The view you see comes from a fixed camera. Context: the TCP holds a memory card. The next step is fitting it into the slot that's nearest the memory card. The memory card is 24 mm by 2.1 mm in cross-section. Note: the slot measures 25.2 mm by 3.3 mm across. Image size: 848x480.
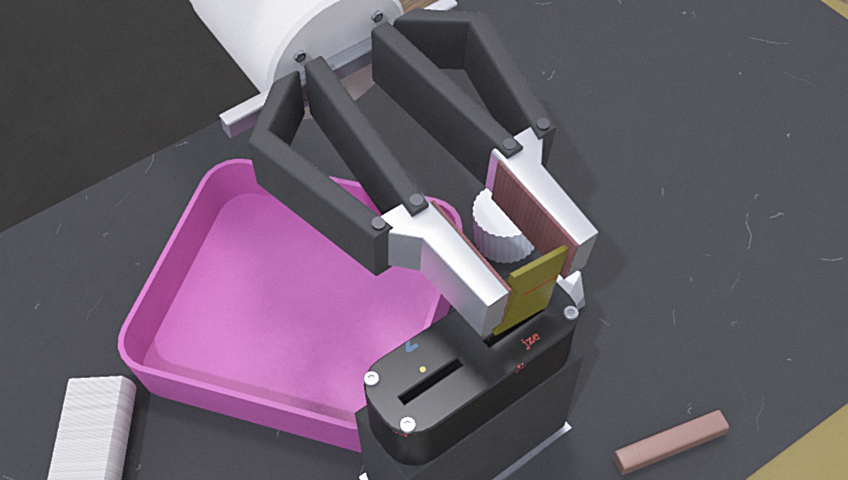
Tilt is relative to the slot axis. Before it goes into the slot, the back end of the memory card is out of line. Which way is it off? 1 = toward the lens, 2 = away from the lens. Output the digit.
2

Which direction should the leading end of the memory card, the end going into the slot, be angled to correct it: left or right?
right

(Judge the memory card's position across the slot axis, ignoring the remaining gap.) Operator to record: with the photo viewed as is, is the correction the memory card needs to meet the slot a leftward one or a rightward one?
Leftward

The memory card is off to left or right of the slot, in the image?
Right

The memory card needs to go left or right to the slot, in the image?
Left

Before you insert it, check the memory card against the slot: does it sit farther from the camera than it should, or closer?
Closer

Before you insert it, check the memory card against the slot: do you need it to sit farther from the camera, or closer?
Farther
